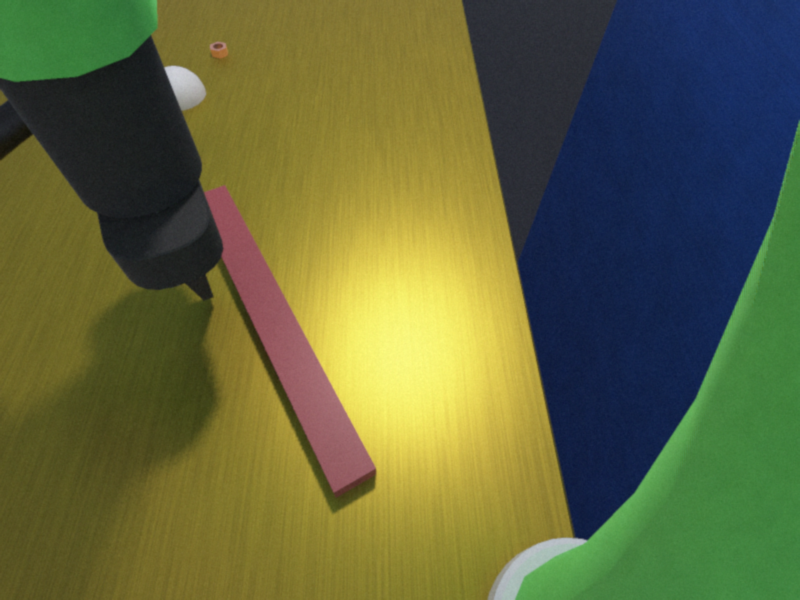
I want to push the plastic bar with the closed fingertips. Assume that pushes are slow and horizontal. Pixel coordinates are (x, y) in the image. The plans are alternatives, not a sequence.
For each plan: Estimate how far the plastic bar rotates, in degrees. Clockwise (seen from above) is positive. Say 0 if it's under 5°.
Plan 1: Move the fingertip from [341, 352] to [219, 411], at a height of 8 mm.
29
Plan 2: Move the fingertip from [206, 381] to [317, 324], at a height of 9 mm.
-18
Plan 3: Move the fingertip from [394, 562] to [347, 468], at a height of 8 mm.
0
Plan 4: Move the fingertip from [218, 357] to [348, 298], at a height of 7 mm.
-29
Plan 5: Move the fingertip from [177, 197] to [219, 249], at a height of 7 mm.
0
